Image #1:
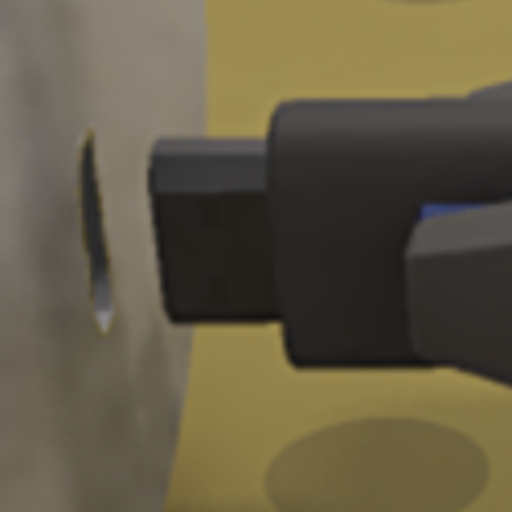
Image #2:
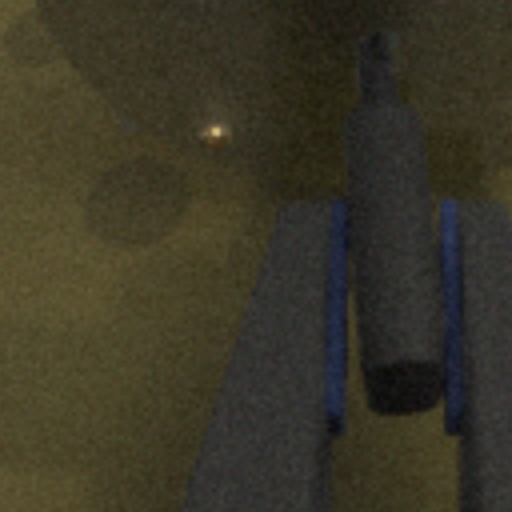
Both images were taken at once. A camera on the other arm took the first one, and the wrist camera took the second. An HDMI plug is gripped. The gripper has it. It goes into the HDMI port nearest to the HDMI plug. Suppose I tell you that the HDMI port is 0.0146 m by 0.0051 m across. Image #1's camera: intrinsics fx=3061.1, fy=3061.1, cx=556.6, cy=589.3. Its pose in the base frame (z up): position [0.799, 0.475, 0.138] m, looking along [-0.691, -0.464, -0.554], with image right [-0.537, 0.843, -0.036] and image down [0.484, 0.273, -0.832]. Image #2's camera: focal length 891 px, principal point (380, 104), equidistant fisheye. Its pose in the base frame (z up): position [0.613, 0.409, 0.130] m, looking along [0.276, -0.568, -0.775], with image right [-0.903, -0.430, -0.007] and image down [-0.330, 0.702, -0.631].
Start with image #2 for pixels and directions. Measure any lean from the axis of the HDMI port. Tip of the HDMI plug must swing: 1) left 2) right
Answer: 2
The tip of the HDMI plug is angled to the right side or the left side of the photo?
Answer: It is angled to the left side.
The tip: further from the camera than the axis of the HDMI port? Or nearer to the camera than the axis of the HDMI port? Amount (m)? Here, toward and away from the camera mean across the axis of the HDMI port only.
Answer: 0.000 m
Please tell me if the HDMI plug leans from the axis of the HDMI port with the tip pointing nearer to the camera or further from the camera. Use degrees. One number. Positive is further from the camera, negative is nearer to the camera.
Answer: 0
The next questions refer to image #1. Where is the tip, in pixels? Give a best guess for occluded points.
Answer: (159, 238)
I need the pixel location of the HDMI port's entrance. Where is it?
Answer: (94, 240)
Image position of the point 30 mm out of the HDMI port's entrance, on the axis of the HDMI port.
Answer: (500, 246)
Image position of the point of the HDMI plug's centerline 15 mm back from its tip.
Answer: (363, 236)
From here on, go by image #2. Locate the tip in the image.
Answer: (377, 95)
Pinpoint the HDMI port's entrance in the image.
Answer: (376, 69)
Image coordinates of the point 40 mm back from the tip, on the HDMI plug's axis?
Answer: (403, 369)
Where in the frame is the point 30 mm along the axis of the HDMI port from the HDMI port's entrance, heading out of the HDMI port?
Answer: (381, 257)
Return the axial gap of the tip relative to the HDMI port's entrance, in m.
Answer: 0.005 m
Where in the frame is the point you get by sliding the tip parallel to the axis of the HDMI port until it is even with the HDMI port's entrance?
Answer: (376, 68)
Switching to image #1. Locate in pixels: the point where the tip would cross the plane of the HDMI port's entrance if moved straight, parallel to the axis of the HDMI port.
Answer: (94, 237)
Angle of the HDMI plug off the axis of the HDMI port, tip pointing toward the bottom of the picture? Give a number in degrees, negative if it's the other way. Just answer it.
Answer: 2
